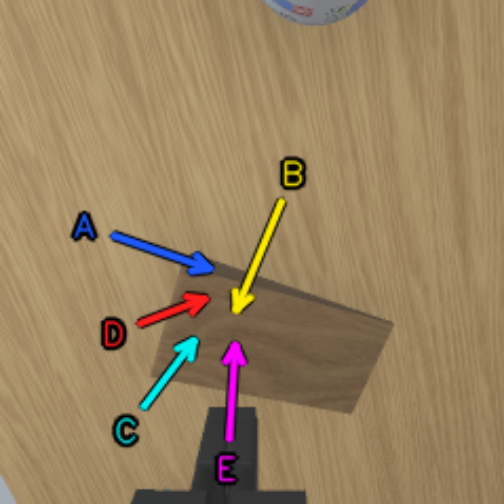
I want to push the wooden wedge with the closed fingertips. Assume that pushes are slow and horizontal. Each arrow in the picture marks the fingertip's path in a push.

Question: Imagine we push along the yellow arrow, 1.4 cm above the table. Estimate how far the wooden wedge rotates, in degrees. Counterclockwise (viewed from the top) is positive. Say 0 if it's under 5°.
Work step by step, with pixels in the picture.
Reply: The push goes from [281, 201] to [236, 309].
In the picture, it goes mostly down.
The center of mass is at [248, 335].
The push's line passes left of the center of mass.
Pushing down, left of the center of mass, turns it counterclockwise.
Answer: 19
